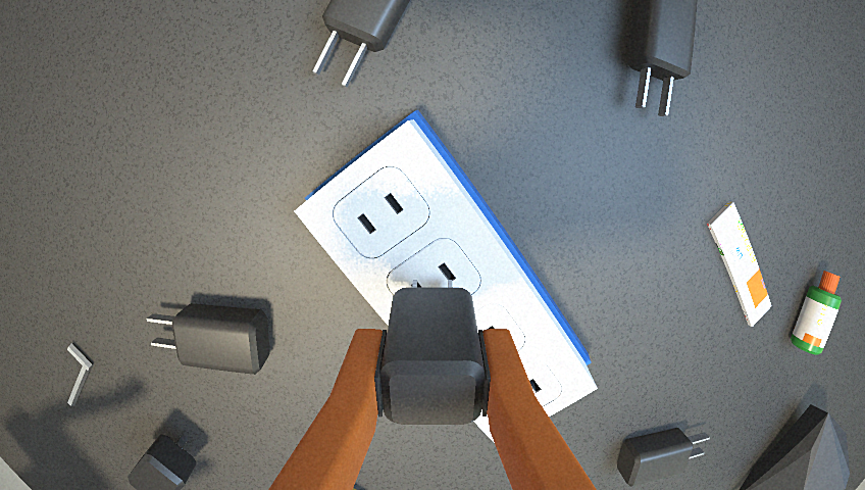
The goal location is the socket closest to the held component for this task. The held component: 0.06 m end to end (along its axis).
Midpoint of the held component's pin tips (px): (432, 286)
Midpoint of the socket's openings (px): (433, 281)
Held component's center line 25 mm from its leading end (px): (432, 324)
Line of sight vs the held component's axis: 28°
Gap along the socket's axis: 4.3 mm
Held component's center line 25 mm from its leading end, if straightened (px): (429, 318)
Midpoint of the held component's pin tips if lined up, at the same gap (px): (432, 286)
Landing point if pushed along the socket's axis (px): (432, 282)
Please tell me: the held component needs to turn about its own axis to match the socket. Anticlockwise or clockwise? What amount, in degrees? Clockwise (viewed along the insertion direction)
37° anticlockwise
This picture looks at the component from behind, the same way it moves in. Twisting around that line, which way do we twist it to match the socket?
Counterclockwise.
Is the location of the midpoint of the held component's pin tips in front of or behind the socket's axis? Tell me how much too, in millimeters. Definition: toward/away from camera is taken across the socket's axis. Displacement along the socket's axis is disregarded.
0.3 mm behind
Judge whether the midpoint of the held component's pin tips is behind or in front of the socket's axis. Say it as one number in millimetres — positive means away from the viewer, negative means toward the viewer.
0.3
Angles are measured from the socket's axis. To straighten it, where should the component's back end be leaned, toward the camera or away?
It should be leaned toward the camera.
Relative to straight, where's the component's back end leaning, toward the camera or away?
It's leaning away from the camera.
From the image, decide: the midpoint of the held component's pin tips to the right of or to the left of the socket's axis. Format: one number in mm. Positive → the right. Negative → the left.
-0.1
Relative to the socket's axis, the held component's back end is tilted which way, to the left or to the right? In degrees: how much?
3° right
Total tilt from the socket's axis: 5°
